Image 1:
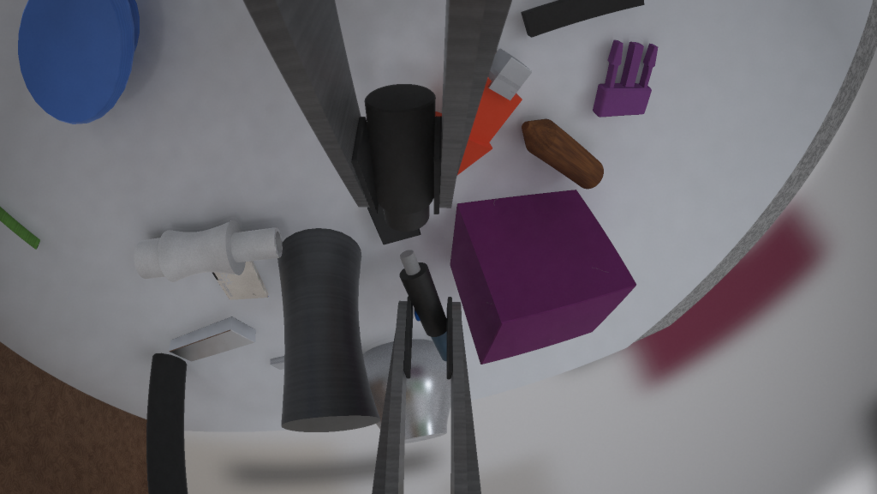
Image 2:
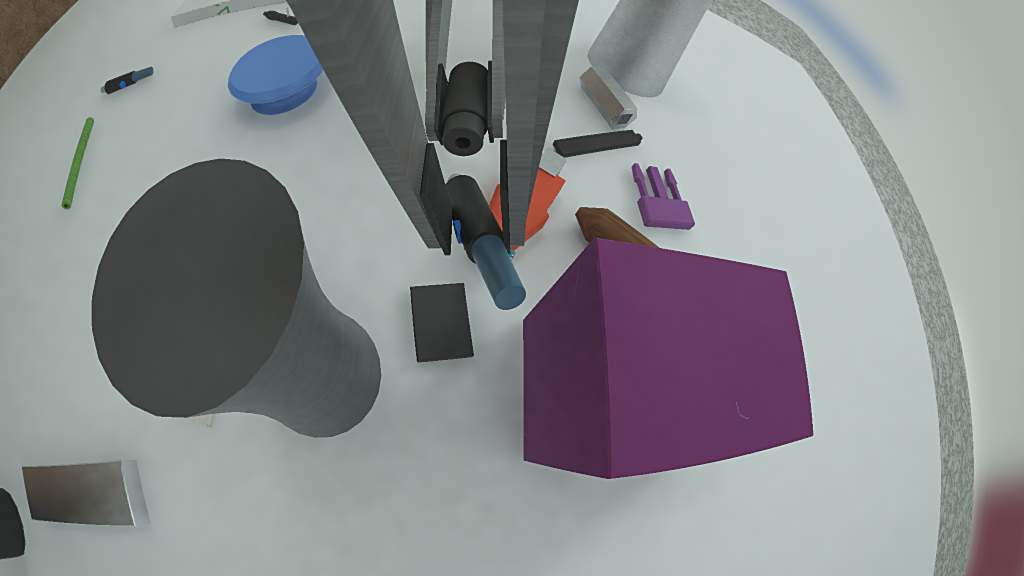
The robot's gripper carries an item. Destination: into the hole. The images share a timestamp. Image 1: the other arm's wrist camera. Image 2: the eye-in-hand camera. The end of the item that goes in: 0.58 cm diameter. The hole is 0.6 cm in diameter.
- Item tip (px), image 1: (406, 253)
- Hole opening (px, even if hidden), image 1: (406, 215)
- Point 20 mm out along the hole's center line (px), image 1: (409, 253)
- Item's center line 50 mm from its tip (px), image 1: (443, 343)
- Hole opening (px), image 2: (462, 143)
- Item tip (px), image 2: (455, 180)
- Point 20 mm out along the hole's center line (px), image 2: (459, 183)
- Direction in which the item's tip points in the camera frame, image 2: [-0.33, -0.65, 0.69]
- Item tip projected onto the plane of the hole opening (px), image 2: (459, 141)
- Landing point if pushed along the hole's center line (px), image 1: (403, 217)
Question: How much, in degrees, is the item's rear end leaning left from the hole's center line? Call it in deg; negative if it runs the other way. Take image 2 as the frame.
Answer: -14
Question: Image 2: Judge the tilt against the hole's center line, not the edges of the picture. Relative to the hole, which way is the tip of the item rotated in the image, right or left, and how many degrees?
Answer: Left, 14 degrees
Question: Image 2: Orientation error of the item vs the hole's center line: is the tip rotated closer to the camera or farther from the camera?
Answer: Farther
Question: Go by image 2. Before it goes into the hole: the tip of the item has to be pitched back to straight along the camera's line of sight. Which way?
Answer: Toward the lens
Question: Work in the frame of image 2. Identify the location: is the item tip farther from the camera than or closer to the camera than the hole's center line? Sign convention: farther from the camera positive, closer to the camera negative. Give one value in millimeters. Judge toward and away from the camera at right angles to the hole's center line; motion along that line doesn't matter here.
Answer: -0.7
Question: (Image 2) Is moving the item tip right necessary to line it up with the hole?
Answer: Yes
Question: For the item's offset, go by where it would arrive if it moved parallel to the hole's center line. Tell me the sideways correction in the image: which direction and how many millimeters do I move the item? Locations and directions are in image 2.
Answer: Right, 1.2 mm
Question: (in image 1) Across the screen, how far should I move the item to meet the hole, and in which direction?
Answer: 1.2 mm to the right
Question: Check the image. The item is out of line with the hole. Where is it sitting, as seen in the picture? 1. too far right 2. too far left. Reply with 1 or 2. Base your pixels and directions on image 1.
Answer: 2
